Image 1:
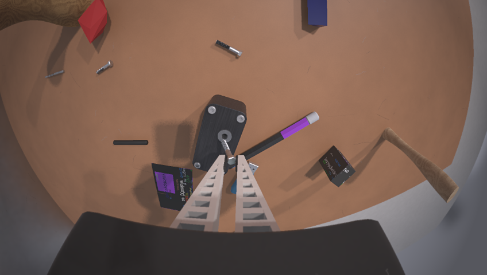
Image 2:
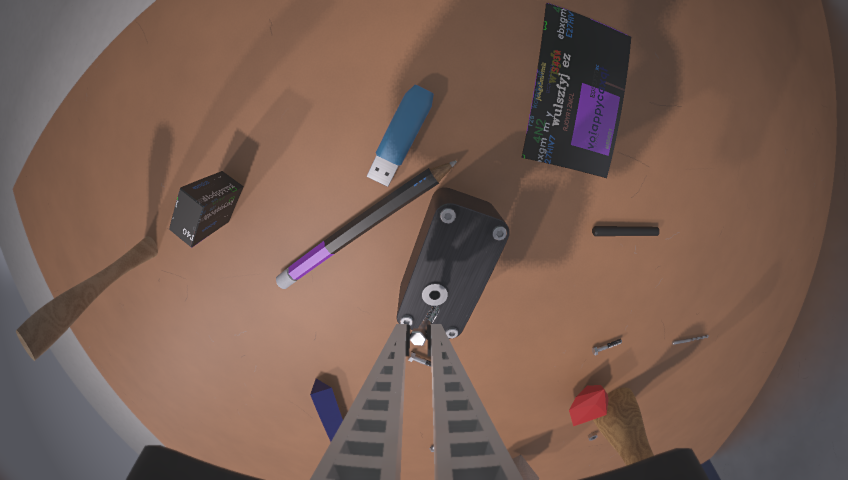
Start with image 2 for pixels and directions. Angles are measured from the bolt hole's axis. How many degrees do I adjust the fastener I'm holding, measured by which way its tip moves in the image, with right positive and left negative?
-18°
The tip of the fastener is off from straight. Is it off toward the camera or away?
away
